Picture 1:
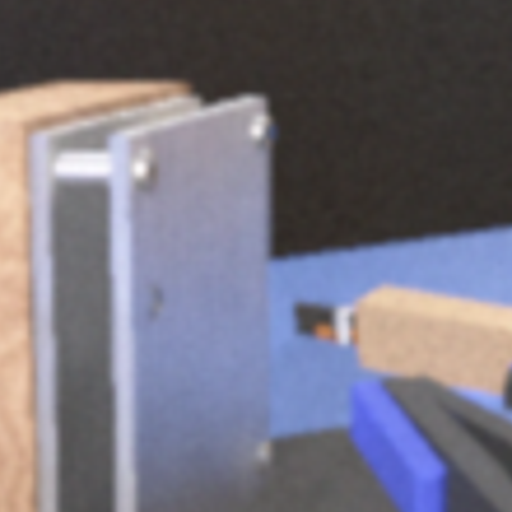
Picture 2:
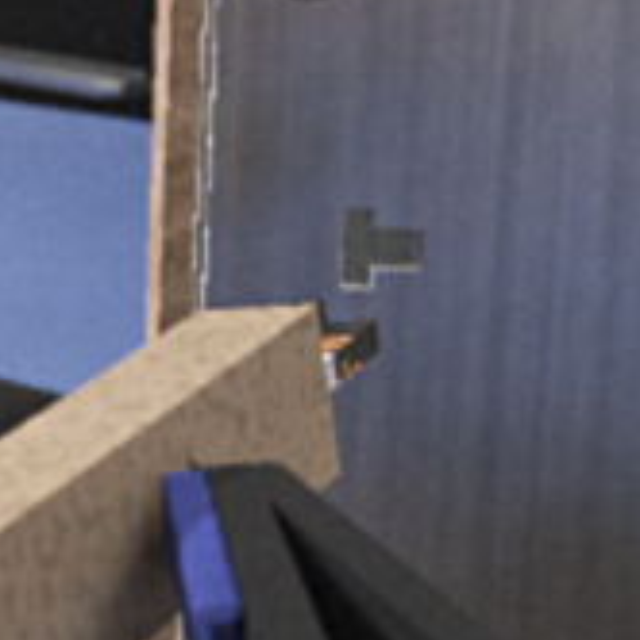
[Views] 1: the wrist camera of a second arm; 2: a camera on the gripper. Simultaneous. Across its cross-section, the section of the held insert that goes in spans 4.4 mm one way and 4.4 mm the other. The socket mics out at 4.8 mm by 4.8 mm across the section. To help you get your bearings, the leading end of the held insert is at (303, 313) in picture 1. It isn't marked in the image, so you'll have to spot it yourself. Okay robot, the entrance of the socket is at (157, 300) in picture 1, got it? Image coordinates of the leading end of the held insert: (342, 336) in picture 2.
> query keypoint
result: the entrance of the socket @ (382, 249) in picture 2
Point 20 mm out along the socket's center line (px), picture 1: (293, 306)
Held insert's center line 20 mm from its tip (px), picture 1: (423, 335)
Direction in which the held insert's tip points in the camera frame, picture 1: [-0.62, -0.15, 0.77]
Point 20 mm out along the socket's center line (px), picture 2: (420, 326)
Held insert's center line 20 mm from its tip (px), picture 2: (211, 435)
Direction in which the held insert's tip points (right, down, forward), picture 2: [0.46, -0.25, 0.85]
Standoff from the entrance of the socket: 22.7 mm
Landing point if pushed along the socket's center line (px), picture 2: (308, 247)
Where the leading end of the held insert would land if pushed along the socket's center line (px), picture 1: (146, 306)
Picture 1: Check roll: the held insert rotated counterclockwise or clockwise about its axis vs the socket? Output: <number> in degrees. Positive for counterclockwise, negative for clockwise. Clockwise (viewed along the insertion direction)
11
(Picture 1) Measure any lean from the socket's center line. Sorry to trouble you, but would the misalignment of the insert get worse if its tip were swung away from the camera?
Yes
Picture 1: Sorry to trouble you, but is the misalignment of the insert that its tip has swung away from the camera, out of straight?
Yes
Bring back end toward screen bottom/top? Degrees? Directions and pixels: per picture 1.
Toward screen top, 6°
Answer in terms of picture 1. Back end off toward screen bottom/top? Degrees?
Toward screen bottom, 6°
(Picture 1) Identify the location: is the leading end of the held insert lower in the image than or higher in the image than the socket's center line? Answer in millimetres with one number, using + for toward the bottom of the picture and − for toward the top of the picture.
0.9
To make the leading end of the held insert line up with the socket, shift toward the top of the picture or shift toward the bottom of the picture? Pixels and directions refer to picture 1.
Up
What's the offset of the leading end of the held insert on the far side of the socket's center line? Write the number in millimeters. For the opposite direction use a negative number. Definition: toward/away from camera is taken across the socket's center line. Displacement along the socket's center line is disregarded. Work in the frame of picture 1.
-4.6
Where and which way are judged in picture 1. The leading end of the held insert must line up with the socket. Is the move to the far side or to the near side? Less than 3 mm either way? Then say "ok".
Far side
